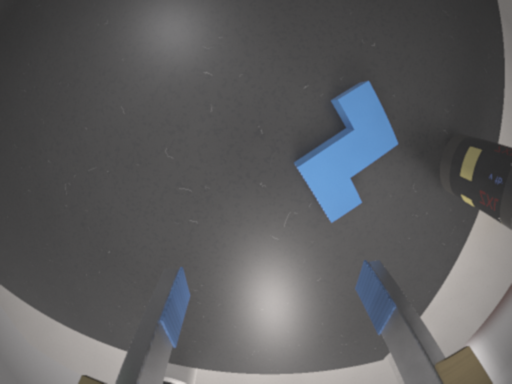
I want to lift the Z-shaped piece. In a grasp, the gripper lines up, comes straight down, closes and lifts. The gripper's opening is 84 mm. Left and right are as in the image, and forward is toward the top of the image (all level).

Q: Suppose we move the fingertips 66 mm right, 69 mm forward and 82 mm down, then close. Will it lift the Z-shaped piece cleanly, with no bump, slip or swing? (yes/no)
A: yes

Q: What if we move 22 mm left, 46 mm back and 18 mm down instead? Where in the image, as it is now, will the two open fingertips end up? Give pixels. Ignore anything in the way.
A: (173, 310) and (299, 311)

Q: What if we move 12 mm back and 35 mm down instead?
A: (202, 258) and (334, 254)

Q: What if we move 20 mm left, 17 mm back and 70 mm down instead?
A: (187, 235) and (295, 234)

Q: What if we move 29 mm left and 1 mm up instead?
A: (133, 277) and (303, 281)

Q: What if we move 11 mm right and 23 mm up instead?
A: (201, 321) and (397, 302)

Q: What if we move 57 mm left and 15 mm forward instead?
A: (84, 246) and (243, 256)

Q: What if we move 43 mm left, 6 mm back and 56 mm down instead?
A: (152, 231) and (266, 232)

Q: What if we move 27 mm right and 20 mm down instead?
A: (243, 258) and (384, 248)
